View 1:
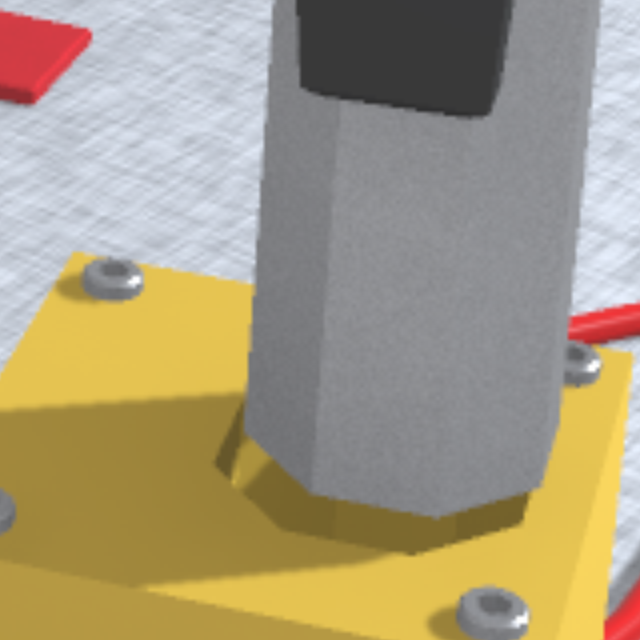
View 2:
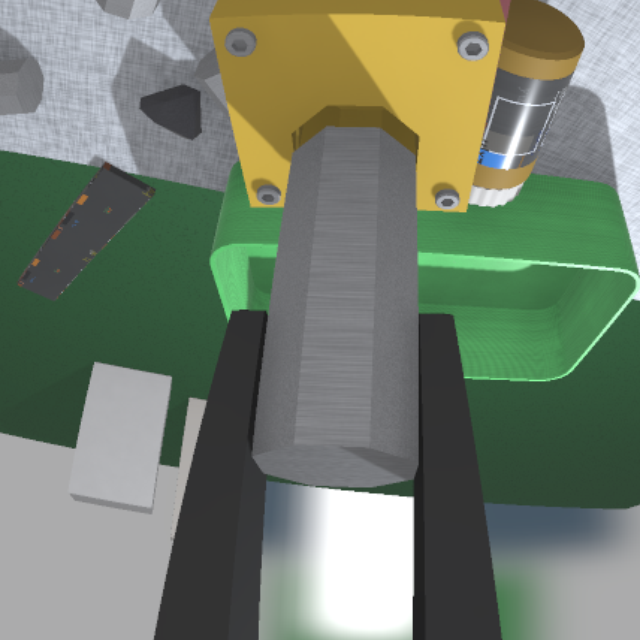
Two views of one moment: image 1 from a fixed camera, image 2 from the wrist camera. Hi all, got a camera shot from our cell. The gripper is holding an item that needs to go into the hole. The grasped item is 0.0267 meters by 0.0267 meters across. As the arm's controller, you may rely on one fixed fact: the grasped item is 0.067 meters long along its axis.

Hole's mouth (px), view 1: [378, 461]
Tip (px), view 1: [402, 428]
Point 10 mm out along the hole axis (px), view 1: [386, 363]
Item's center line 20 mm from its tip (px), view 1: [419, 229]
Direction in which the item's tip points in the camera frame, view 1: [-0.04, 0.95, 0.31]
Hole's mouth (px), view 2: [355, 152]
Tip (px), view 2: [354, 171]
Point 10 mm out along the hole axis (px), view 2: [353, 185]
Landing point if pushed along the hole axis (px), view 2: [355, 158]
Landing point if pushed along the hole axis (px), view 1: [398, 466]
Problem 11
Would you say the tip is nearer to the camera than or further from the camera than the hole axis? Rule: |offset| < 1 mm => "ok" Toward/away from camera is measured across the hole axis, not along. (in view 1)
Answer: ok
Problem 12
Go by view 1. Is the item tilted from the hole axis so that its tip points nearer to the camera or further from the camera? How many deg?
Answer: 0.1° further
